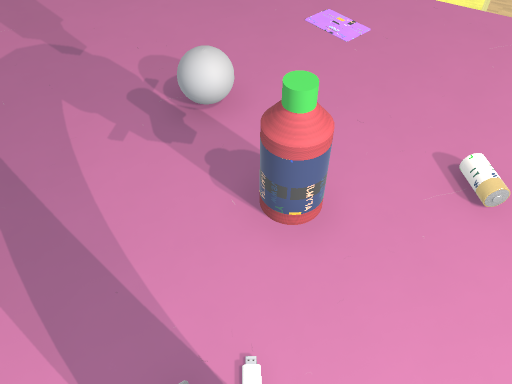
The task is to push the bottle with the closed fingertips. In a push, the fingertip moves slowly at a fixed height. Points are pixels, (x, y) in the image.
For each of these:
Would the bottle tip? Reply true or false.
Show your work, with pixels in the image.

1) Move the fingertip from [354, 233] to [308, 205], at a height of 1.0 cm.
Center of mass: [294, 158]
The push is 1.0 cm up, and the edge of the base is 3.1 cm past the center of mass.
Tipping takes table friction over about 3.1, and most tables have less.
Answer: false
